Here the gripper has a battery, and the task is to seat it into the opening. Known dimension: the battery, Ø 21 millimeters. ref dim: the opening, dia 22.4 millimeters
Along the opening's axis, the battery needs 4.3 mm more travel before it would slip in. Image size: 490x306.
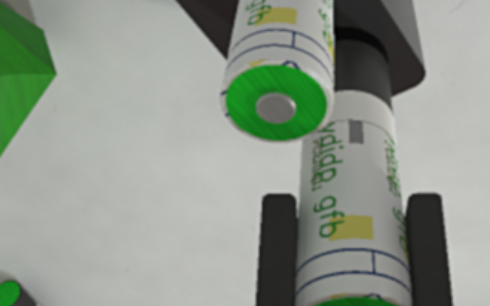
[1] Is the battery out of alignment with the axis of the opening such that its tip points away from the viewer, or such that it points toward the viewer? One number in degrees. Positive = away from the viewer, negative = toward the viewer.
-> 0

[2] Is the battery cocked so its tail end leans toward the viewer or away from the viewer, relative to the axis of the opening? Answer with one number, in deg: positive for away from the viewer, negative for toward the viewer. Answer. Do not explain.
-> 0

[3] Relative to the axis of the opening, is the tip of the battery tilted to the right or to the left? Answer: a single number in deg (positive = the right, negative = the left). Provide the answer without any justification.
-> 0

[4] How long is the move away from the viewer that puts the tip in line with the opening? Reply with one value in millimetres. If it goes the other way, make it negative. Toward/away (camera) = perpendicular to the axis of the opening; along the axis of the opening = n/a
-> -0.1

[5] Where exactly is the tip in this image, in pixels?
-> (346, 72)

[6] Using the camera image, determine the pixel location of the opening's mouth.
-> (344, 62)

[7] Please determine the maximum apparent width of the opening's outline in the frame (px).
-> 87 px

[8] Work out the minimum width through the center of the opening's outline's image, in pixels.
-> 68 px

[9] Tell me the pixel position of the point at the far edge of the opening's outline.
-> (345, 95)

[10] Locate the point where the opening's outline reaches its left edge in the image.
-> (300, 63)

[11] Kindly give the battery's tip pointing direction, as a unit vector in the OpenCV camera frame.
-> [0.00, -0.59, 0.81]

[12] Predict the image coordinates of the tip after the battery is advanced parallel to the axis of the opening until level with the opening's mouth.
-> (346, 62)

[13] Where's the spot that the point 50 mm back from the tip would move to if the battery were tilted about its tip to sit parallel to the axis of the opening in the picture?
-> (350, 235)
